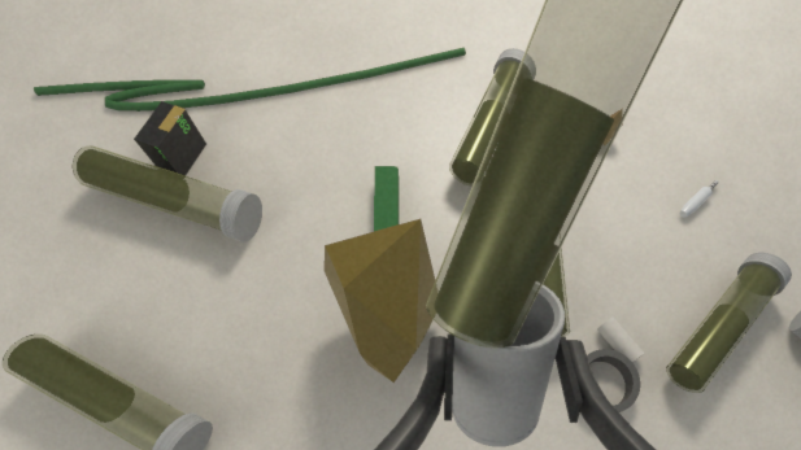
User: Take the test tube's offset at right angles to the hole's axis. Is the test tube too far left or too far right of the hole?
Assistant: left

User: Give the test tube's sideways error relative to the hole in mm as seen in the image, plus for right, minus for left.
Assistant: -11.2 mm

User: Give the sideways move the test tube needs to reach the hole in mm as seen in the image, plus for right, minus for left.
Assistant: +11.2 mm

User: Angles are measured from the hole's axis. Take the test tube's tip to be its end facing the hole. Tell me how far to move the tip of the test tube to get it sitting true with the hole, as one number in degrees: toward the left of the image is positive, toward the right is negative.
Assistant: -18°

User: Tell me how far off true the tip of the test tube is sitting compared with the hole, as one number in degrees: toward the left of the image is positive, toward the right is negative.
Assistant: 18°

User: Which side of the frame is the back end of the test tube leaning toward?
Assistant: Right

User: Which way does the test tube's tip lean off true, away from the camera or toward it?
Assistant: Toward

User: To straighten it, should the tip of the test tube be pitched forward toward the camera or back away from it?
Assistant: The tip should be pitched back away from the camera.

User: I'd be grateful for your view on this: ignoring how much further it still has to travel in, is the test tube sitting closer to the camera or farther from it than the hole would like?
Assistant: closer

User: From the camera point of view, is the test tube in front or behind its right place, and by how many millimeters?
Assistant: In front, 15.5 mm
